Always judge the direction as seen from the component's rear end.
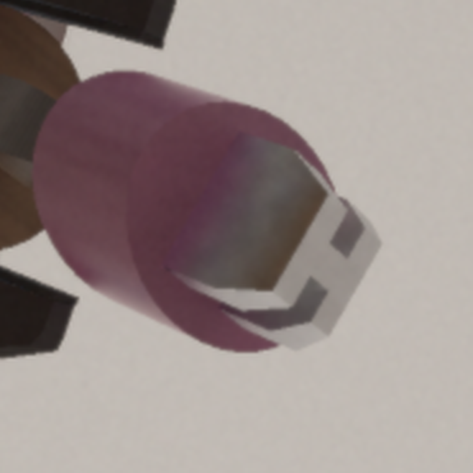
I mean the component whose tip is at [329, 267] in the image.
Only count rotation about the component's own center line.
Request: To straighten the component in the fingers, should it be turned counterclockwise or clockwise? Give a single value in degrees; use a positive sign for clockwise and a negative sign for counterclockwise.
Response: 14.2

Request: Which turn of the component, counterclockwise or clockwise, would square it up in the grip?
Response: Clockwise
